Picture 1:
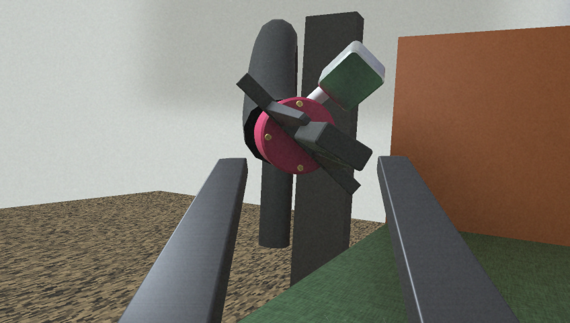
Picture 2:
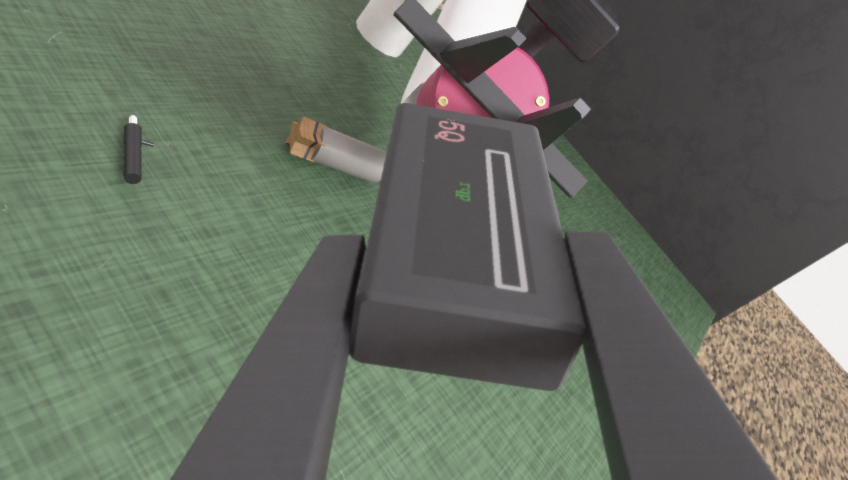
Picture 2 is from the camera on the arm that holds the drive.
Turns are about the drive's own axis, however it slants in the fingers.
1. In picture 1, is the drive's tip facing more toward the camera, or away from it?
Toward
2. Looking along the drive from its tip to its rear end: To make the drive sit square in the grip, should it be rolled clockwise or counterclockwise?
Clockwise
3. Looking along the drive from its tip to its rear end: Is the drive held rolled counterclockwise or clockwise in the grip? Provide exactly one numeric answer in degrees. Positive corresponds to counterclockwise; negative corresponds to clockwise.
+12
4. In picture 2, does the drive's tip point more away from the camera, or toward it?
Away
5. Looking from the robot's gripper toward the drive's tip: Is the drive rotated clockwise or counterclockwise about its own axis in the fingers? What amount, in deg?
12° clockwise
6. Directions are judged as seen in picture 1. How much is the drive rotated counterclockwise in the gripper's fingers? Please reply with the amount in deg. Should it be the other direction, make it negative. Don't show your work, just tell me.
+12
